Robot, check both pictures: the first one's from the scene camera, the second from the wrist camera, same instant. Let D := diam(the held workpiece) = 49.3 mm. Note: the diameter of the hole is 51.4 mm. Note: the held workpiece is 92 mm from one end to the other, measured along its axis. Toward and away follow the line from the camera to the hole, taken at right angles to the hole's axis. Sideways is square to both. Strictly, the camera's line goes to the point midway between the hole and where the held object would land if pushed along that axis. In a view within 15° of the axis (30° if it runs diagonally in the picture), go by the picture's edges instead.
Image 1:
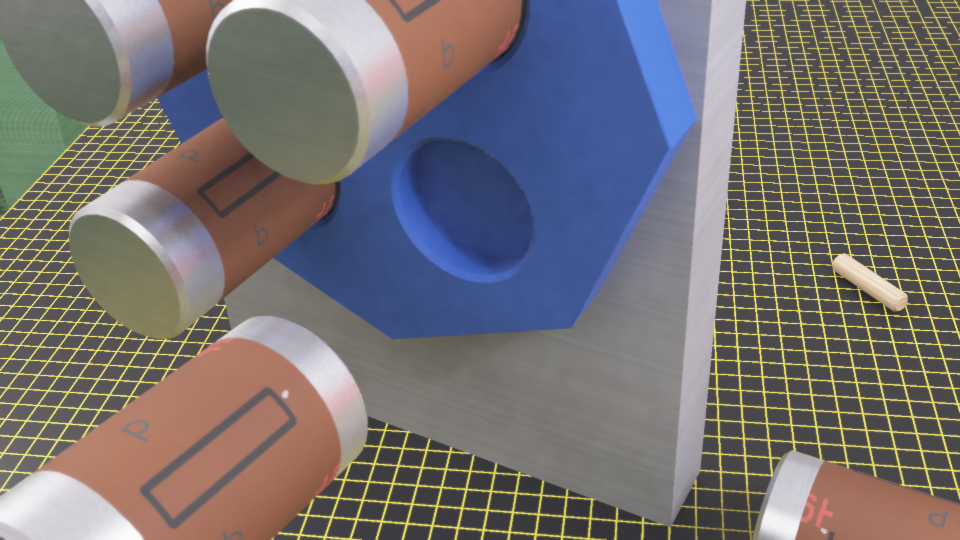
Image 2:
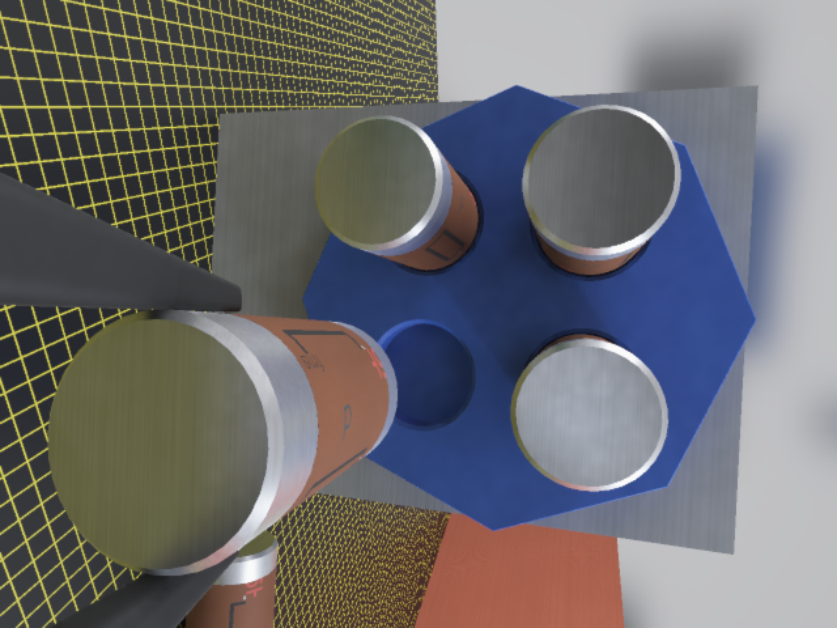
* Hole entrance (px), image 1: (461, 212)
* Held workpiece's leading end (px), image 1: (300, 389)
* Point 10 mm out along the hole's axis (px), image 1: (445, 227)
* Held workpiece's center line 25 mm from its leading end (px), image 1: (240, 439)
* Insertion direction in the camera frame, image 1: [0.49, -0.52, 0.70]
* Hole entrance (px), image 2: (420, 375)
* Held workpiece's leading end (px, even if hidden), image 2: (329, 392)
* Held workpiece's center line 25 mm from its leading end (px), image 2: (300, 400)
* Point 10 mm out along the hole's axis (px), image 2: (414, 377)
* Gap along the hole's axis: 88.6 mm
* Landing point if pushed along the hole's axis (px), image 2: (403, 370)
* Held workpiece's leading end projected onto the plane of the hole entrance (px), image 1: (459, 232)
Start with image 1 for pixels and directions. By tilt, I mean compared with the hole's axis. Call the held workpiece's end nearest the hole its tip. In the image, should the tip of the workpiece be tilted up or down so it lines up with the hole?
up
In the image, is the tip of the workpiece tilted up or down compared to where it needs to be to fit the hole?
down
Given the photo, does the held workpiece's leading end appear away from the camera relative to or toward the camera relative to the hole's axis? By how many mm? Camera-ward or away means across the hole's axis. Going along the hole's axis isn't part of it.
7.5 mm away
